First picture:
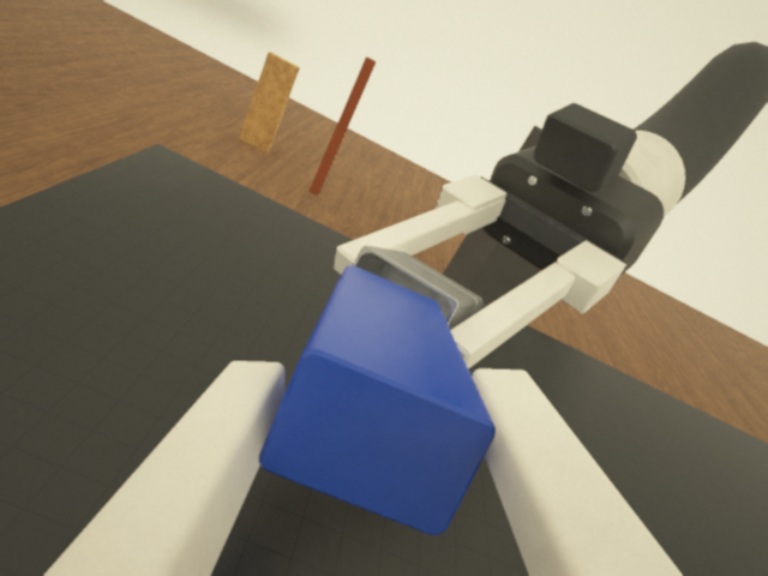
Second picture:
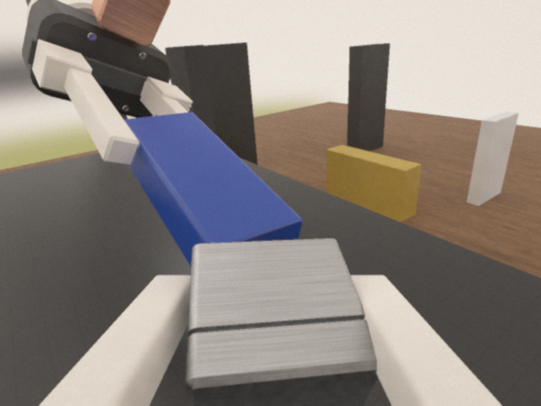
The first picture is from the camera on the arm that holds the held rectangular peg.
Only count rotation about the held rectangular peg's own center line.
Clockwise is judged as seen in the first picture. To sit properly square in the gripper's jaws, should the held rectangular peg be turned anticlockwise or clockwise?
anticlockwise
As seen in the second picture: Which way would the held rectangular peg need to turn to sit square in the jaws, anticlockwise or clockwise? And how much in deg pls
22° clockwise
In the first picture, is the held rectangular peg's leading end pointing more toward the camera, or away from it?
away
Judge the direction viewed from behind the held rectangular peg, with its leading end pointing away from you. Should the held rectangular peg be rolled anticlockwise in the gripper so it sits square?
yes
